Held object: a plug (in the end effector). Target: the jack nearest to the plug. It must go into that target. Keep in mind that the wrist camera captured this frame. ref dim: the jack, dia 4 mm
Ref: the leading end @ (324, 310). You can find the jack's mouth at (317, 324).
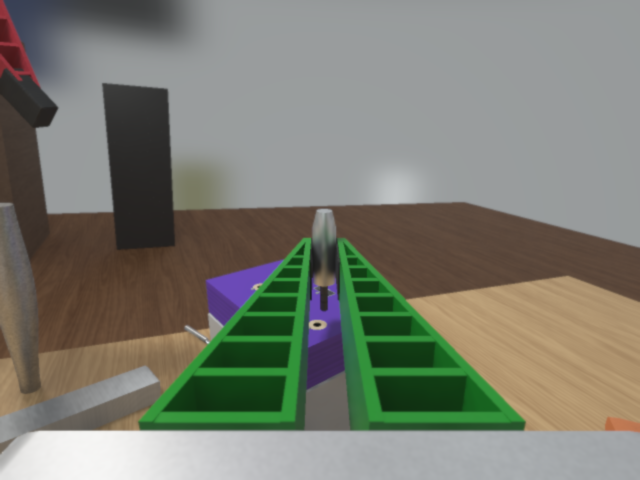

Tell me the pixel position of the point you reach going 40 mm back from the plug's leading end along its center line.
(324, 224)
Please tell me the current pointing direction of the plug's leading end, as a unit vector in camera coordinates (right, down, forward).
[0.00, 0.95, 0.31]
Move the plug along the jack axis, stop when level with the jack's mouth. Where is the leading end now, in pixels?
(323, 325)
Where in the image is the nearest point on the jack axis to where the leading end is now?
(317, 309)
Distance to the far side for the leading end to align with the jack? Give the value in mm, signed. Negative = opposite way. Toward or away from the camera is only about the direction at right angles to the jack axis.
0.9
